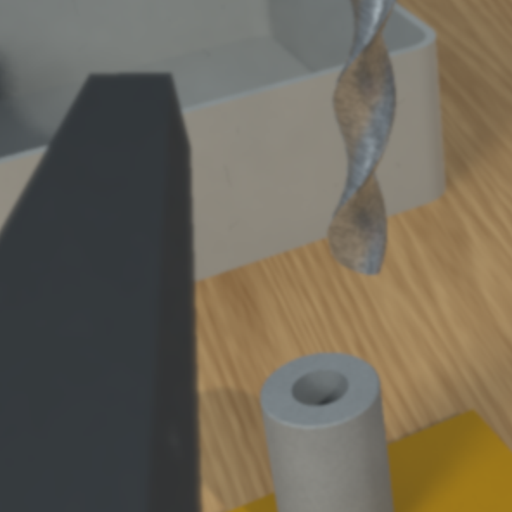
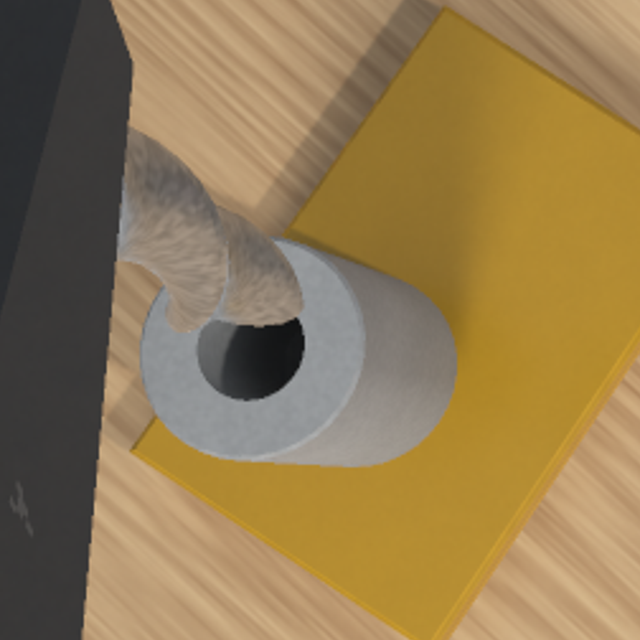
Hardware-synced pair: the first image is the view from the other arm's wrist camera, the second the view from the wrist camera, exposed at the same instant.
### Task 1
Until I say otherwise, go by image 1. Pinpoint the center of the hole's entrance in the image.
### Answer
[320, 387]
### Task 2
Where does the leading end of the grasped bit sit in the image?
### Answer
[356, 262]
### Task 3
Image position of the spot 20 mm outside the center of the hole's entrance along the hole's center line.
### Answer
[308, 298]
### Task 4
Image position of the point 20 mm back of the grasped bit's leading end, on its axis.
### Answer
[361, 160]
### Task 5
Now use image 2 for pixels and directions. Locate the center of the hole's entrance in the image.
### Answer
[250, 346]
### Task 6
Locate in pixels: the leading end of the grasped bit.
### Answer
[242, 297]
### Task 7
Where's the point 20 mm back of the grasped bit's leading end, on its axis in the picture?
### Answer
[175, 249]
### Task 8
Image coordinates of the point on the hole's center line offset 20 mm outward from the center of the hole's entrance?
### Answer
[168, 329]
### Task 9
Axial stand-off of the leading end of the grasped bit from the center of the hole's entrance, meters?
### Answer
0.0289 m
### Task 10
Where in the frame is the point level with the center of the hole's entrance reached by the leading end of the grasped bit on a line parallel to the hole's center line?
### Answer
[351, 326]
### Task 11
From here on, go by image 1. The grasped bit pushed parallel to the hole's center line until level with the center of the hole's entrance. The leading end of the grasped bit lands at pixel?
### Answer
[370, 394]
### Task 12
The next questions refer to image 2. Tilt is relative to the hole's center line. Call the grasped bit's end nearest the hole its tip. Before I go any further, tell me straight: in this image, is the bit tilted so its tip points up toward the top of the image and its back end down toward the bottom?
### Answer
No
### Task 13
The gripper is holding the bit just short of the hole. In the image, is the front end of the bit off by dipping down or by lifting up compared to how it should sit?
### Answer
down
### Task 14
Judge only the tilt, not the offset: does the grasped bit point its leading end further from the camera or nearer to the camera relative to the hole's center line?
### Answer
further
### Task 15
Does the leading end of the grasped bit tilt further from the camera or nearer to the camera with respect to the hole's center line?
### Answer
further
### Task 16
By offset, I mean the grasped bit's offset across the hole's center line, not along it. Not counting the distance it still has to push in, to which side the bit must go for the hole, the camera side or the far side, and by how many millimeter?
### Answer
To the far side, 8.7 mm.
